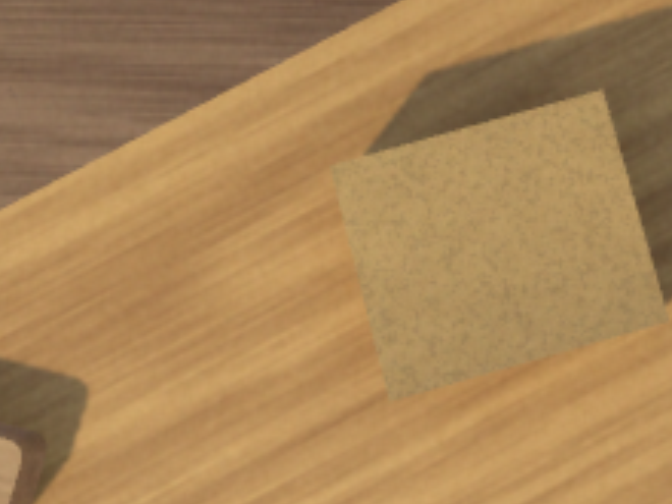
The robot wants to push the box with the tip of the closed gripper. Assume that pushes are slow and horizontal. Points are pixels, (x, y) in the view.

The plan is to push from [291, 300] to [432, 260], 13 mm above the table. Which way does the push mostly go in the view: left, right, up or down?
right

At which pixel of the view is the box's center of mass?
[499, 243]

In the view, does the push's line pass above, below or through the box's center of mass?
Through it

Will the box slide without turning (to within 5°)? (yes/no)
yes
